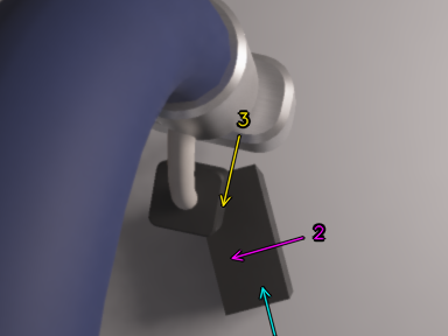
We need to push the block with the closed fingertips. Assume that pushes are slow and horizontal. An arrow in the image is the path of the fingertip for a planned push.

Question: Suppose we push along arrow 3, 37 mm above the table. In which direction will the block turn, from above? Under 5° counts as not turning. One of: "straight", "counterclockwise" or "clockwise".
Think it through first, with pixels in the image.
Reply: The push goes from [239, 135] to [223, 205].
In the image, it goes mostly down.
The center of mass is at [245, 239].
The push's line passes left of the center of mass.
Pushing down, left of the center of mass, turns it counterclockwise.
Answer: counterclockwise
